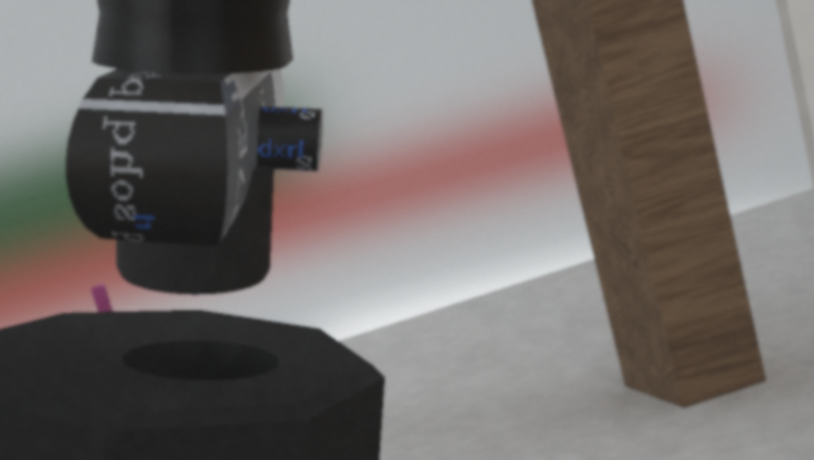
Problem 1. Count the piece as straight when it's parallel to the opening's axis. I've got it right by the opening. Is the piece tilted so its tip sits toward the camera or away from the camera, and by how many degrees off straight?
Tip away from the camera, 7°

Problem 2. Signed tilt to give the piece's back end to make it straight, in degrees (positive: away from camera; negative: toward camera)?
+7°

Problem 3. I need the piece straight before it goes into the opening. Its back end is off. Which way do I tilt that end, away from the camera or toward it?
Away from the camera.

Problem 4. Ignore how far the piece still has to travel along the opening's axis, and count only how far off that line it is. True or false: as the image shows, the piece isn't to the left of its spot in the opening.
False

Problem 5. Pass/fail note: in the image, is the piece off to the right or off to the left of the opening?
Off to the left

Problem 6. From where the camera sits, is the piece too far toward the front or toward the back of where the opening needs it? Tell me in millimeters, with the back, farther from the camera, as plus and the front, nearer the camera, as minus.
-6.8 mm

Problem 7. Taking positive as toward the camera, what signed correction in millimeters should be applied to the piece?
-6.8 mm
